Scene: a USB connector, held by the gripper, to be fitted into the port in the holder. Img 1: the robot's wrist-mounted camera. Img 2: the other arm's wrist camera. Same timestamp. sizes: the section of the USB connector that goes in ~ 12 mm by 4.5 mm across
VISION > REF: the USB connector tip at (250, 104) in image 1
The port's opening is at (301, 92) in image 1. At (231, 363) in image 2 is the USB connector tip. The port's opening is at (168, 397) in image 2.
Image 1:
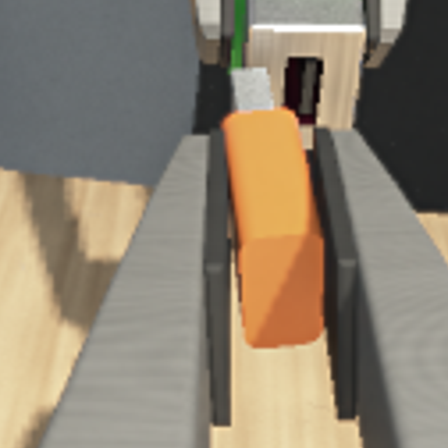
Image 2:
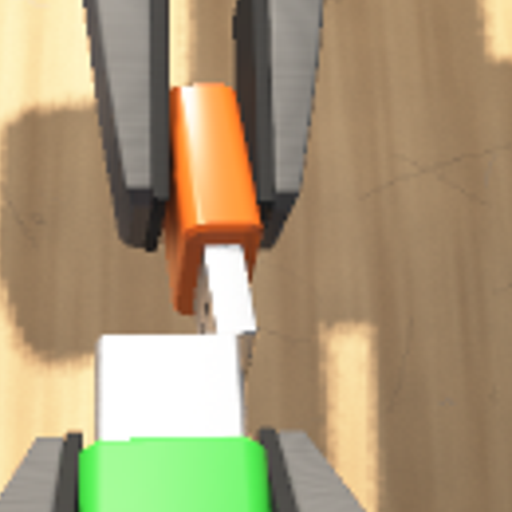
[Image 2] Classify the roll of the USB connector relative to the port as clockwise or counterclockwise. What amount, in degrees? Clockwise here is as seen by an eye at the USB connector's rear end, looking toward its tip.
4° counterclockwise

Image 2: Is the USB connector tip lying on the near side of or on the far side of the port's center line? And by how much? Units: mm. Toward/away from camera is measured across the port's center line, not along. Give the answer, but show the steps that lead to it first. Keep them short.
Image 2: tip at (231, 363), port at (168, 397)
Image 1: tip at (250, 104), port at (301, 92)
Let g be the gap along the axis, d the offset away from image 2's camera, and s the offset to the right in image 2
s ≈ 7.0 mm
In image 2 it looks 3.4 mm out along the axis: 0.81 g - 0.59 d + 0.02 s = 3.4
In image 1 it looks 1.1 mm out along the axis: 0.69 g + 0.71 d - 0.13 s = 1.1
Solving: g = 3.6 mm, d = -0.6 mm
So: 0.6 mm to the near side

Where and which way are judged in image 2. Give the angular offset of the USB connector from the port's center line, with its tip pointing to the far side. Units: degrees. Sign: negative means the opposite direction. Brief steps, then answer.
Tip at (231, 363)
30 mm back along its center line: (197, 156)
If it were straight, that would be at (216, 173)
The difference has a component of 19.7 px to the near side
At about 5.79 px/mm, that's 19.7 / 5.79 = 3.4 mm
Its rear end leans asin(3.4 / 30) = 7° that way, so its tip points to the far side
So: 7

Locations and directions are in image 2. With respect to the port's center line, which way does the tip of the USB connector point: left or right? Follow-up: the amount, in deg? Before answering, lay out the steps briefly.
Tip at (231, 363)
30 mm back along its center line: (197, 156)
If it were straight, that would be at (216, 173)
The difference has a component of 18.7 px left
At about 8.05 px/mm, that's 18.7 / 8.05 = 2.3 mm
Its rear end leans asin(2.3 / 30) = 4° that way, so its tip points right
So: 4° right

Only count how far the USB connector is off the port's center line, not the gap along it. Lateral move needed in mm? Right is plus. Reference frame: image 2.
-7.0 mm

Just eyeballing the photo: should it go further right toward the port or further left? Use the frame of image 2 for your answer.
It should go further left.
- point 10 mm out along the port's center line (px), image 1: (305, 146)
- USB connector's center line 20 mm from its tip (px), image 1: (268, 210)
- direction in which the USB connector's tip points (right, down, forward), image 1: [-0.11, -0.56, 0.82]
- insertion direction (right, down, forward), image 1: [-0.02, -0.64, 0.76]
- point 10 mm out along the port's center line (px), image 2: (166, 325)
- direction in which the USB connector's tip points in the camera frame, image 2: [0.10, 0.83, -0.55]
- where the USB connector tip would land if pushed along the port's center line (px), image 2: (232, 390)
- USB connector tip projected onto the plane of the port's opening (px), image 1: (249, 85)
